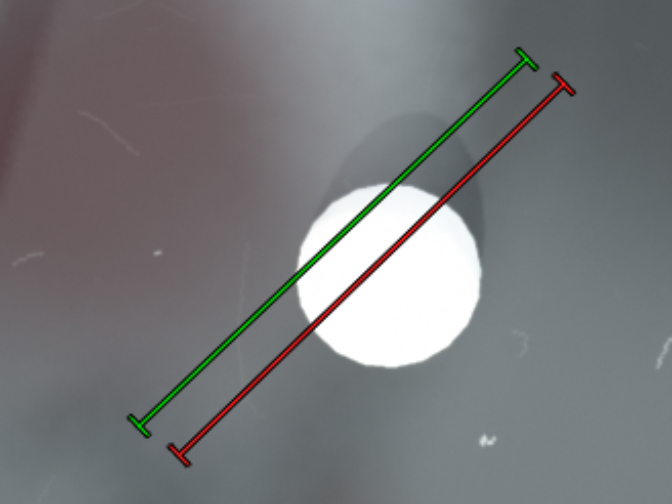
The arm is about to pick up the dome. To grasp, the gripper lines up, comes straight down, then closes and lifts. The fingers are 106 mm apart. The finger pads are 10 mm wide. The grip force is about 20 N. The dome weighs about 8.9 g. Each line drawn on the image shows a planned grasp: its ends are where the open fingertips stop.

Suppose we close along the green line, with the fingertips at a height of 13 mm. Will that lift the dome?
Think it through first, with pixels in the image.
Open fingertips: (139, 426) and (526, 59)
Way in: clear.
The fingers overlap it by 5 mm from their tips.
They meet a corner or a slope.
That's too steep for friction to hold.
Answer: No.
